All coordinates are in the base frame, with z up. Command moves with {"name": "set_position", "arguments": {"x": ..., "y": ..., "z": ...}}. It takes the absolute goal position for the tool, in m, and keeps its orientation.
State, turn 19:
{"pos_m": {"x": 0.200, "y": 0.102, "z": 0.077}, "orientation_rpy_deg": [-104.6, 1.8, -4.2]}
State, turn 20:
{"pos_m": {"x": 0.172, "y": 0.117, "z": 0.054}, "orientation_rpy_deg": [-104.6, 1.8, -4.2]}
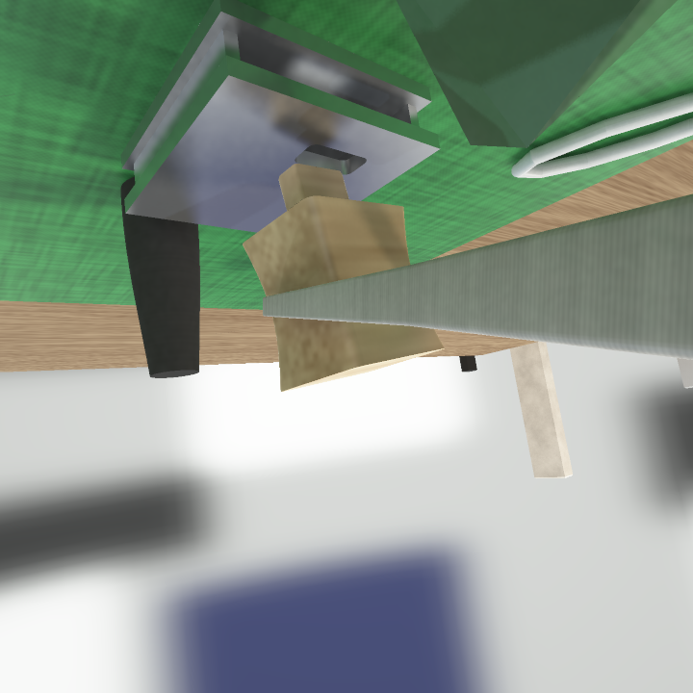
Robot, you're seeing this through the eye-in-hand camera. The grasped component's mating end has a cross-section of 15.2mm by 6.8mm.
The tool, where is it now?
{"x": 0.172, "y": 0.117, "z": 0.054}
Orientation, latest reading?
[-104.6, 1.8, -4.2]
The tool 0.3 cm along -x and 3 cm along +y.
{"name": "set_position", "arguments": {"x": 0.169, "y": 0.147, "z": 0.054}}
